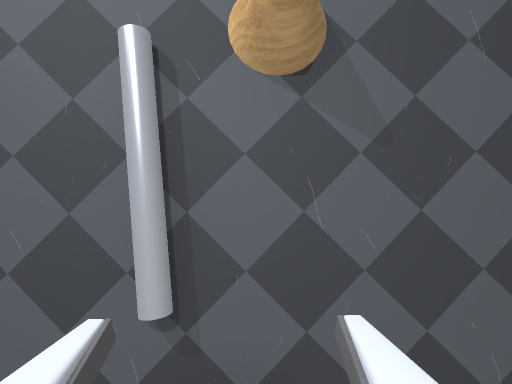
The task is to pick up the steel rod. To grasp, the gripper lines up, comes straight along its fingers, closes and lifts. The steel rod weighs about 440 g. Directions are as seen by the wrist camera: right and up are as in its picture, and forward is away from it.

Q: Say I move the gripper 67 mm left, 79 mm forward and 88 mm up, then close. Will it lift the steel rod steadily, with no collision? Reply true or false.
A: false
